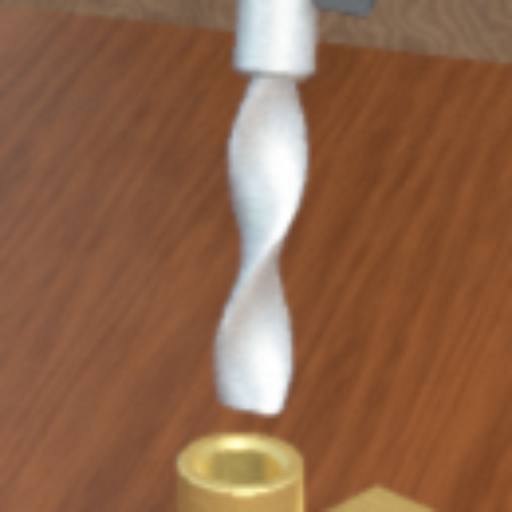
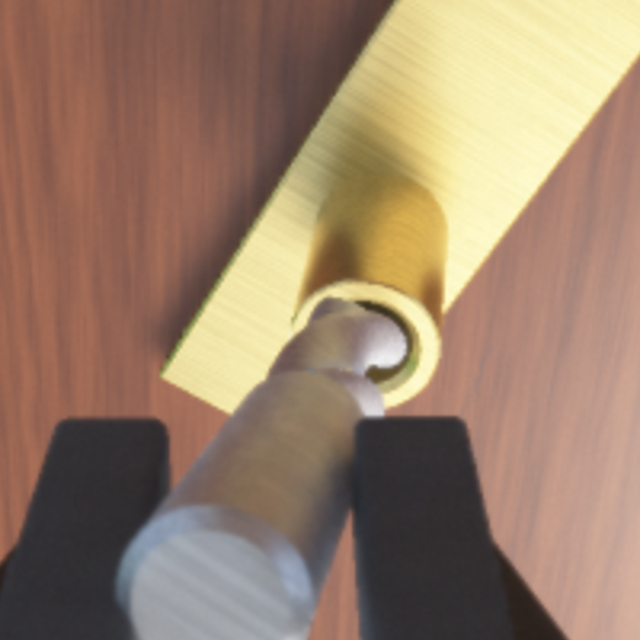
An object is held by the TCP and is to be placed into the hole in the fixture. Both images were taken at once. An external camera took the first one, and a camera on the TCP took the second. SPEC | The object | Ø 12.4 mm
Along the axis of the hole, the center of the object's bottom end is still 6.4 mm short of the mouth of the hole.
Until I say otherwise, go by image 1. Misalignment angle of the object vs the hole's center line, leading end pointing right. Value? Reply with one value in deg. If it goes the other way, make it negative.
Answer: -3
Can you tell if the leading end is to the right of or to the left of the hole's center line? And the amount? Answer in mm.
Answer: Right, 1.1 mm
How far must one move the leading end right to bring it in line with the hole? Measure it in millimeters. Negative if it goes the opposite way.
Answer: -1.1
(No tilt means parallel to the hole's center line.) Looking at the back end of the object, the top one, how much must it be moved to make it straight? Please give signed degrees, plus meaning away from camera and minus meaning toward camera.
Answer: -20°
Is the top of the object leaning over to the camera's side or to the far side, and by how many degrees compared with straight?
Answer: To the far side, 20 degrees.
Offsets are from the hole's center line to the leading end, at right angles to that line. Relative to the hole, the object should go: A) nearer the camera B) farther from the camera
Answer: A
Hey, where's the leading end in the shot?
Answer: (249, 406)
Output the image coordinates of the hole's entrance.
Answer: (240, 460)
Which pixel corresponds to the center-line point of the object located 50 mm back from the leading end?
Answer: (272, 88)
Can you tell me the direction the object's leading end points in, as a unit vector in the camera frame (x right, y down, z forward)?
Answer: [-0.06, 0.98, 0.17]
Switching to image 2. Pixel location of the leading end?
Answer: (358, 331)
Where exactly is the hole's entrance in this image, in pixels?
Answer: (363, 348)
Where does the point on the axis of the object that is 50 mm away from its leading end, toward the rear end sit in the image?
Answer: (304, 431)
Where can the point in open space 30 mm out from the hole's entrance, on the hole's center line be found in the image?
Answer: (340, 487)
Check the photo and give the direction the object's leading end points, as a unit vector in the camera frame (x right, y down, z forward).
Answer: [0.12, -0.24, 0.96]
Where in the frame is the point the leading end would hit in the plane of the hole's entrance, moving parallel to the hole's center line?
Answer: (362, 305)
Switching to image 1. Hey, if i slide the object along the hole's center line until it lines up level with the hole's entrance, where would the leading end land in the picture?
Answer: (248, 442)
